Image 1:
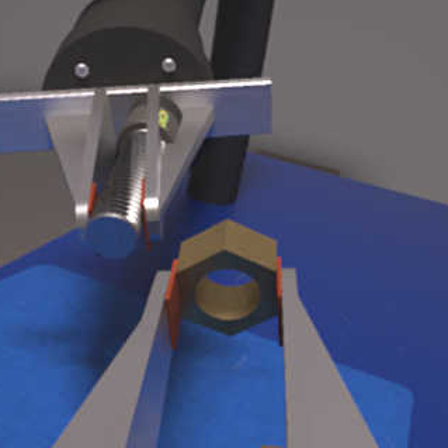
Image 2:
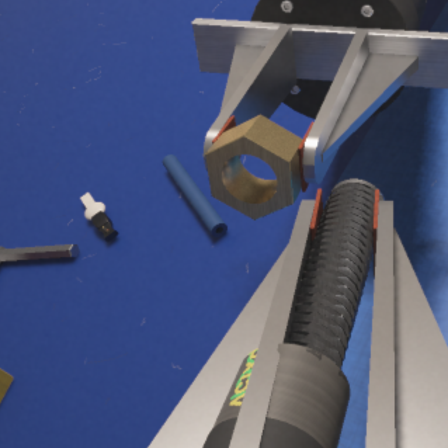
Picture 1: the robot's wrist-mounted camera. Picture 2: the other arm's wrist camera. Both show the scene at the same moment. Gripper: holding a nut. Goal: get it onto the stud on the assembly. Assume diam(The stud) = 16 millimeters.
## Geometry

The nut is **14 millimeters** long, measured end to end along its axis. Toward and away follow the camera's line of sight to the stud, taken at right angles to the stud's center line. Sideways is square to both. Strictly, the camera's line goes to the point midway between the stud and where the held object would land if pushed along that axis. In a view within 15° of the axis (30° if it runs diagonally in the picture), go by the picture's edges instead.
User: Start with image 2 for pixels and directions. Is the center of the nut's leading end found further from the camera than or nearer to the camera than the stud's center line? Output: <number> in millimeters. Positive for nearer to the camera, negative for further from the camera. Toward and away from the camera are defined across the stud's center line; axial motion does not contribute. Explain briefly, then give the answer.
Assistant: Image 2: leading end at (249, 179), stud at (357, 201)
Image 1: leading end at (230, 262), stud at (111, 237)
Let g be the gap along the axis, d the offset away from image 2's camera, and s the offset to the right in image 2
s ≈ -30.0 mm
In image 2 it looks -4.1 mm out along the axis: 0.61 g - 0.78 d - 0.12 s = -4.1
In image 1 it looks -4.1 mm out along the axis: 0.59 g + 0.51 d + 0.62 s = -4.1
Solving: g = 9.6 mm, d = 17.4 mm
So: -17.4
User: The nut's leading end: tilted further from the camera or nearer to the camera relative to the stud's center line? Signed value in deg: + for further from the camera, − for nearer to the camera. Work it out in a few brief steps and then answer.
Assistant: Leading end at (249, 179)
10 mm back along its center line: (261, 162)
If it were straight, that would be at (260, 161)
The difference has a component of 0.6 px further from the camera
At about 2.59 px/mm, that's 0.6 / 2.59 = 0.2 mm
Its rear end leans asin(0.2 / 10) = 1° that way, so its leading end points nearer to the camera
So: -1
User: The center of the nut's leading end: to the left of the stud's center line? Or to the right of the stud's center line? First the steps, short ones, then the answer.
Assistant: Leading end at (249, 179), stud at (357, 201)
Gap along the axis ≈ 9.8 mm
Pushed straight on, it lands at (237, 198)
Its miss has a component of 109.4 px to the left
Scale that way ≈ 3.64 px/mm
Offset = 109.4 / 3.64 = 30.1 mm
So: left
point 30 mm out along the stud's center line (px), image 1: (84, 305)
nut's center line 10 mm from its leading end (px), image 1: (228, 286)
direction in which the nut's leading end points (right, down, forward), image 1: [-0.03, -0.54, 0.84]
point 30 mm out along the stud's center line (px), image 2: (376, 146)
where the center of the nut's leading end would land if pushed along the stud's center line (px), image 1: (232, 242)
